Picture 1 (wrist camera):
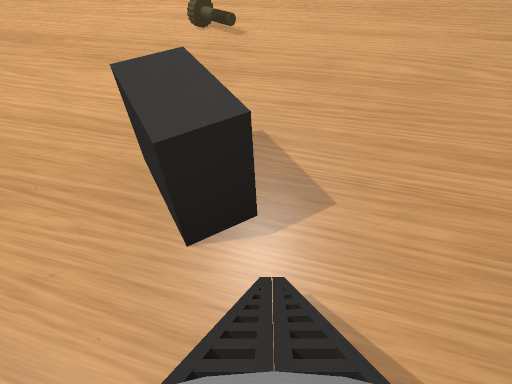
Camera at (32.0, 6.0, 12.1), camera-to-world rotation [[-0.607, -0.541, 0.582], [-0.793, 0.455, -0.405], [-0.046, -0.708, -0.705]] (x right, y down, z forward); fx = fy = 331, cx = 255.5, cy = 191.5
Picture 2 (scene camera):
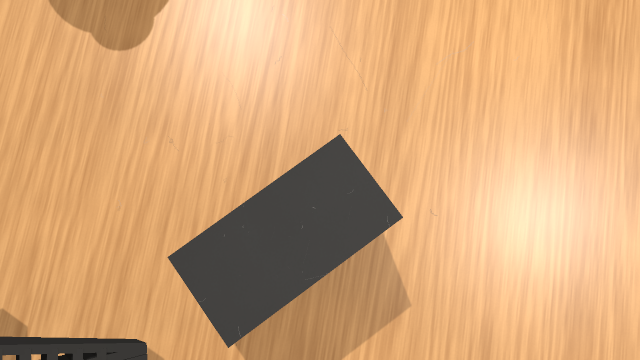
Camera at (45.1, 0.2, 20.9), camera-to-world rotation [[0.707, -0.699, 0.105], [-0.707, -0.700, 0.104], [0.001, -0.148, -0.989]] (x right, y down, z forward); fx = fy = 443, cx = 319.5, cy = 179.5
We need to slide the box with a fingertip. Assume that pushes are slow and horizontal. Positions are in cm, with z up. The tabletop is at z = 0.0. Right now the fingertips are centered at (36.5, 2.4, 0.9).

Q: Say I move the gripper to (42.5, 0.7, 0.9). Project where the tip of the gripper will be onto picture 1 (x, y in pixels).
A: (222, 188)

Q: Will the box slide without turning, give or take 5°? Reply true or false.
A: false
